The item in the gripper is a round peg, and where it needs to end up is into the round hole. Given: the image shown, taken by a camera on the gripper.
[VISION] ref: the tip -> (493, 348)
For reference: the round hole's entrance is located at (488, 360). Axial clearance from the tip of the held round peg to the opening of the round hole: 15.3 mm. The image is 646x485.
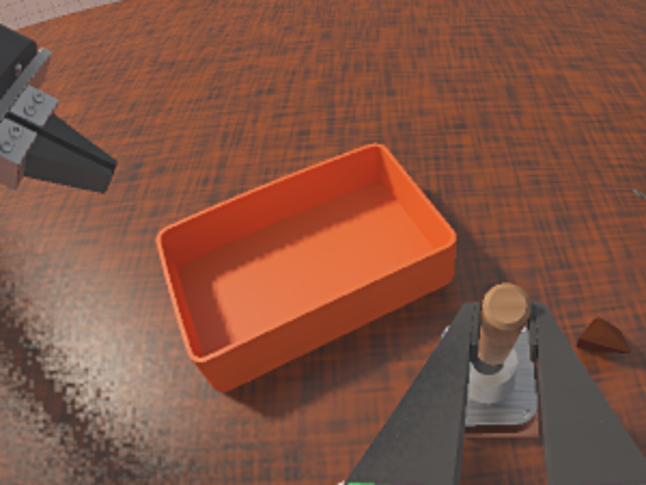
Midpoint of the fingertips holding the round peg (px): (504, 310)
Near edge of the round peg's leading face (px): (492, 361)
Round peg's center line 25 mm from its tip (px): (496, 337)
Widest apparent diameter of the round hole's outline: 33 px
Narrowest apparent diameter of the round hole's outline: 29 px
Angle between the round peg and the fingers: 44°
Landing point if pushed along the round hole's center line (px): (492, 363)
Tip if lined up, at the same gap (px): (488, 345)
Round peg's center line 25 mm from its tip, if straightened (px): (493, 320)

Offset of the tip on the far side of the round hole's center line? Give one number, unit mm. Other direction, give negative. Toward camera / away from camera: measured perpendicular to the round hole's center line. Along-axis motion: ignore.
-1.6

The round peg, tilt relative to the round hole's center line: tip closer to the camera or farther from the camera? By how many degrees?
18° farther

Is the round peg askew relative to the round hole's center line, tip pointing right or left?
Left

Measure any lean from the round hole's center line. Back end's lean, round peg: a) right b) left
a
